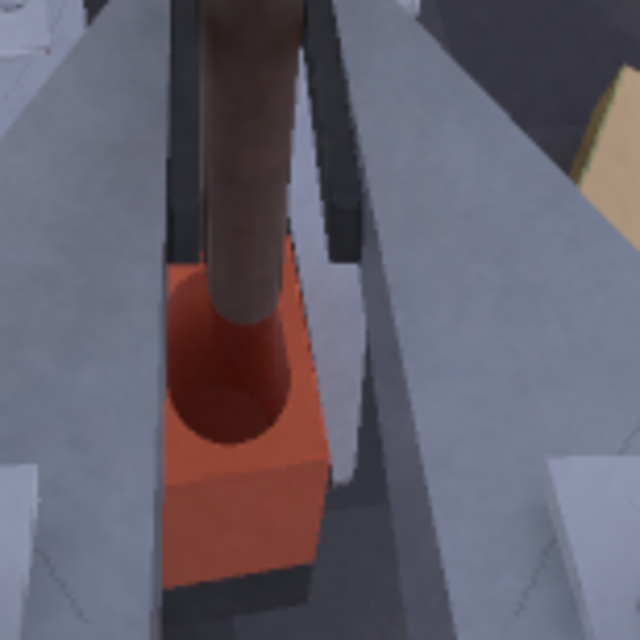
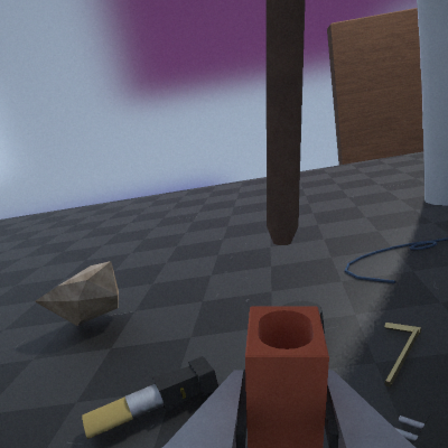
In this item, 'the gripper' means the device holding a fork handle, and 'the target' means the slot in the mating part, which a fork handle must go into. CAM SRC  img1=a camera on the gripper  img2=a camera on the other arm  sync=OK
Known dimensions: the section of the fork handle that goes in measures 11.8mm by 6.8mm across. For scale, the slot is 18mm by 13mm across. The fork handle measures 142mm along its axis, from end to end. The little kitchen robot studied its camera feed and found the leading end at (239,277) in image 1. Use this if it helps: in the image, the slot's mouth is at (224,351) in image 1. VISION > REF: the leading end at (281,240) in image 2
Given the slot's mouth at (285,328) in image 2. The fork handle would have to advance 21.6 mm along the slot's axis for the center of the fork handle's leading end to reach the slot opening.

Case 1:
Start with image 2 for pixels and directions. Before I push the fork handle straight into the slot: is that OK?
Yes. It's lined up and straight, so guide it straight in.
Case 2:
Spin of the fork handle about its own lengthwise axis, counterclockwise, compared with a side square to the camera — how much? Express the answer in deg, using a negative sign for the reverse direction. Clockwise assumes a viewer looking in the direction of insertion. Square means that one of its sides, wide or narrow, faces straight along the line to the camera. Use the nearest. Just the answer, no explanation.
1.7
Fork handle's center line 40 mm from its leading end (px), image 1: (247,59)
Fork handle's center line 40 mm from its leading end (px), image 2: (284,30)
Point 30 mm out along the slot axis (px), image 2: (287,204)
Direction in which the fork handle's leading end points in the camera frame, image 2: [0.00, 0.91, 0.41]
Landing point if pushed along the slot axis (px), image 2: (280,325)
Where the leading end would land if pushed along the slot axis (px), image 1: (236,364)
